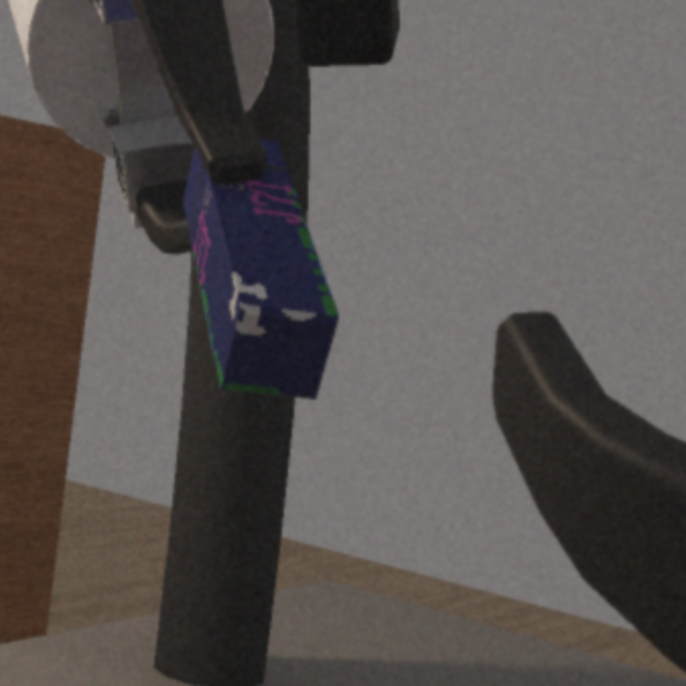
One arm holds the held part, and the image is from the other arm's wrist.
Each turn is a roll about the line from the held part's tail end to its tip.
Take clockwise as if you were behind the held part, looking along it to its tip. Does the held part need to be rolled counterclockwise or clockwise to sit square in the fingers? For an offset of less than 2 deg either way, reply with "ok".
Clockwise

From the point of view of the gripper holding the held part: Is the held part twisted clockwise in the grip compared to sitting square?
No

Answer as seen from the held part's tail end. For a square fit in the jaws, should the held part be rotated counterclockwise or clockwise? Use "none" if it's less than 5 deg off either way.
Clockwise
